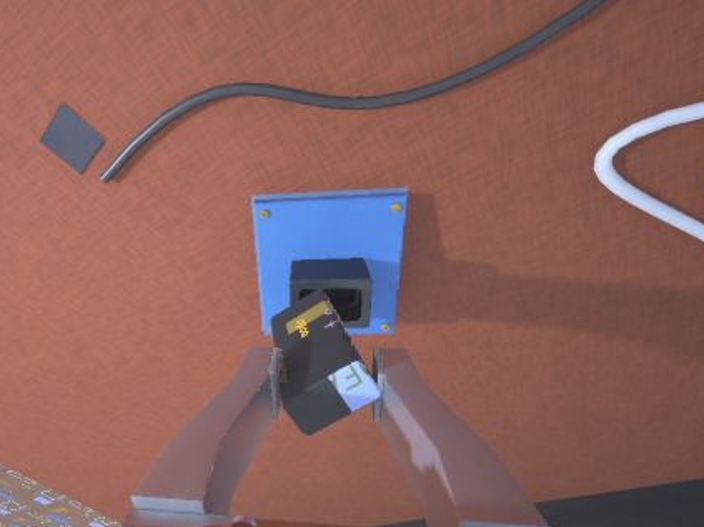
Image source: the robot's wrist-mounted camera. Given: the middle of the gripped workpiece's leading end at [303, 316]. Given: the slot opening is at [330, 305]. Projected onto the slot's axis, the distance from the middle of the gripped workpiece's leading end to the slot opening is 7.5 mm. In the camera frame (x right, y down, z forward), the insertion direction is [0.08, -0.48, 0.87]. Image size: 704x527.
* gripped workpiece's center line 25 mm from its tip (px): [310, 339]
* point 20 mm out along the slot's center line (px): [332, 325]
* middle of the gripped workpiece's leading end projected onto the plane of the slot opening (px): [303, 309]

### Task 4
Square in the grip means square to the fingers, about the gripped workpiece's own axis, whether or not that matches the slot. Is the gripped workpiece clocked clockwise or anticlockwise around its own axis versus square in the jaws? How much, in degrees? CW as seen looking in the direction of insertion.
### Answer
30° anticlockwise

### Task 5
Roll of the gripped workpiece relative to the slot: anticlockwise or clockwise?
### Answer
anticlockwise

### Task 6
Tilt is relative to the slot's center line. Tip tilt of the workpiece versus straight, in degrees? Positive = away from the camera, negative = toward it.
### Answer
+4°
